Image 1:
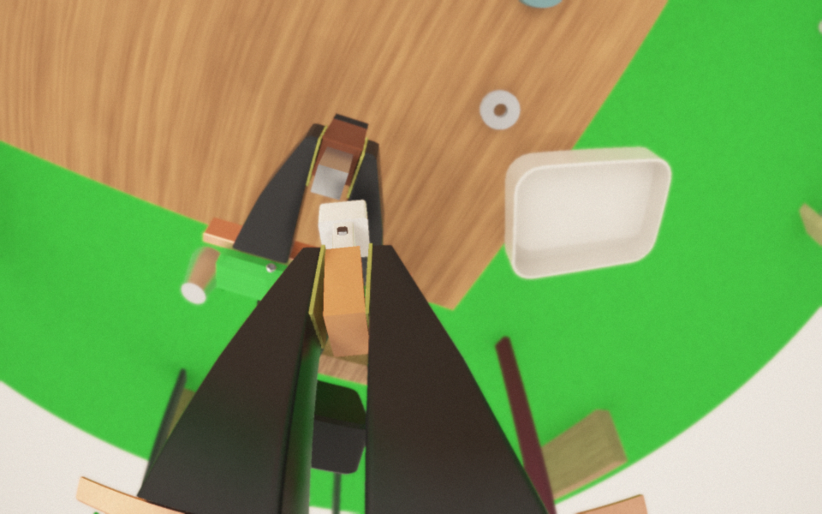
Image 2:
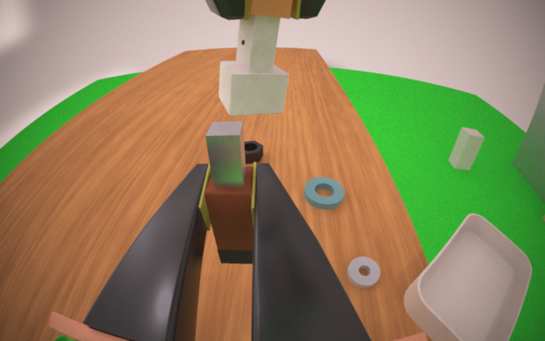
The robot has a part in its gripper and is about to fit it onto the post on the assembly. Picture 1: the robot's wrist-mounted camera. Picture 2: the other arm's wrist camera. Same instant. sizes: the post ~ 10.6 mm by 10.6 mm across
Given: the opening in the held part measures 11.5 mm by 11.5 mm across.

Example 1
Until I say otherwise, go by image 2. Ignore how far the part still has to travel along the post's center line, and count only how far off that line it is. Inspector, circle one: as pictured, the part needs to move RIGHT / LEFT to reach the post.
Left
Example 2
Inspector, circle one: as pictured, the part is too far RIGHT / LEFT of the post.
Right
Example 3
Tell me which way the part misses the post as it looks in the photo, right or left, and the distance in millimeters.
Right, 7.6 millimeters
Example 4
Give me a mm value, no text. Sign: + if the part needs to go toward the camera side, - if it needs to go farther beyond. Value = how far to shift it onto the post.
-7.9
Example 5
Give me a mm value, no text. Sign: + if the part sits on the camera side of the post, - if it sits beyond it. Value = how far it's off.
7.9
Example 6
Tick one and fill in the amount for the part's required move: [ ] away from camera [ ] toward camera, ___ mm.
Away from camera, 7.9 mm
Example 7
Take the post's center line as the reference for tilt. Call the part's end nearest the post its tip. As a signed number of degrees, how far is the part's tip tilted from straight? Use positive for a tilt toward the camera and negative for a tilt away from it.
-3°
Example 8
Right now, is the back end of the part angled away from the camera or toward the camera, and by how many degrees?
Toward the camera, 3 degrees
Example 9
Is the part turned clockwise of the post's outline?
No.
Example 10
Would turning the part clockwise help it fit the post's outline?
Yes.
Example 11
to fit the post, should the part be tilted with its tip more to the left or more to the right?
right
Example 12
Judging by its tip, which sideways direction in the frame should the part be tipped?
Right
